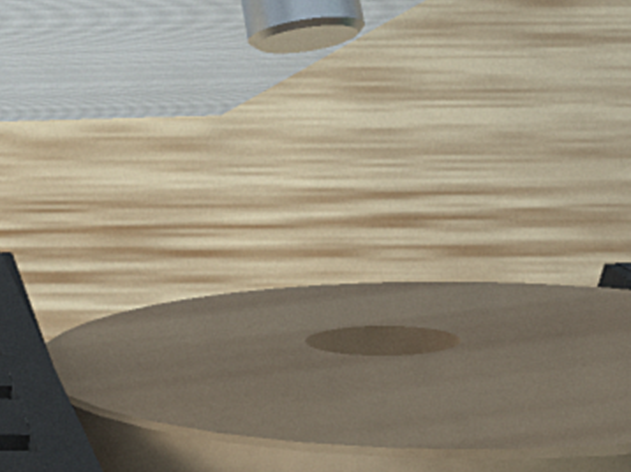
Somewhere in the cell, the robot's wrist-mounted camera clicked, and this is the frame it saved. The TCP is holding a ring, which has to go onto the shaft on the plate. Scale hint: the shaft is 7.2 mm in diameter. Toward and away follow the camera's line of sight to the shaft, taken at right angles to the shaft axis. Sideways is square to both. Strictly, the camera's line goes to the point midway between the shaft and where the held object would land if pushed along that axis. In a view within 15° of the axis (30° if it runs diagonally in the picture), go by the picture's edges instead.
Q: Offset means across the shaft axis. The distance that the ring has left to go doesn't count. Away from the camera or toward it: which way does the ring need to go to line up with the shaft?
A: toward

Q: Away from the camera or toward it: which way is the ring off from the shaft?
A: away

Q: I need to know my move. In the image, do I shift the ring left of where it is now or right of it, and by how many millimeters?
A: Left of it, 1 mm

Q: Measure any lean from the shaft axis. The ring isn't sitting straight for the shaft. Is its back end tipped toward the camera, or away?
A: Away

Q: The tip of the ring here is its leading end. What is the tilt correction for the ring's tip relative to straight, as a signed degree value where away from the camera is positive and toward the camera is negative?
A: +12°

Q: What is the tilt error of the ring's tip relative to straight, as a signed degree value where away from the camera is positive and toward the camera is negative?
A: -12°
